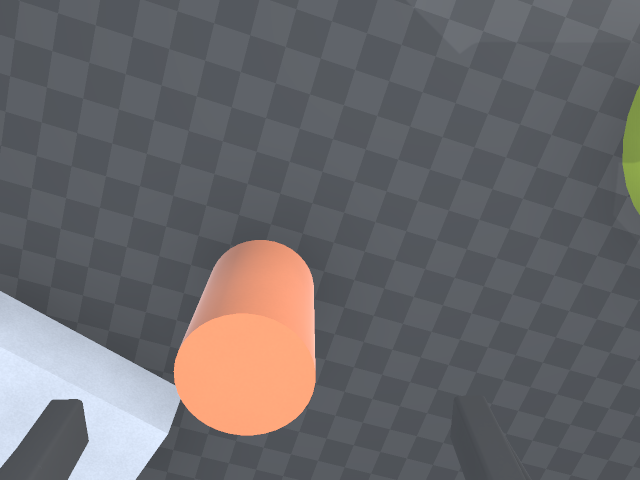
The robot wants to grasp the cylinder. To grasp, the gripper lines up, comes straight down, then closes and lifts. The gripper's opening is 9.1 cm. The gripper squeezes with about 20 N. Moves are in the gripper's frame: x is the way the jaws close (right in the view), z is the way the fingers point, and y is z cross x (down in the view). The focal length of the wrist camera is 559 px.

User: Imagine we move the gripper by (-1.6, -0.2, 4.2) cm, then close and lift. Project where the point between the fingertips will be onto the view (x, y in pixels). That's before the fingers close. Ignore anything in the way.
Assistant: (227, 330)

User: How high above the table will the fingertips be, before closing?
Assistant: 3.3 cm

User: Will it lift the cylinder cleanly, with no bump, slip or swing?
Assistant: Yes

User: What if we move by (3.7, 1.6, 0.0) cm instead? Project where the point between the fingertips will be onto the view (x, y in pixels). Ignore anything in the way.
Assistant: (413, 468)

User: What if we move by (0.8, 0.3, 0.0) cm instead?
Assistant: (304, 429)
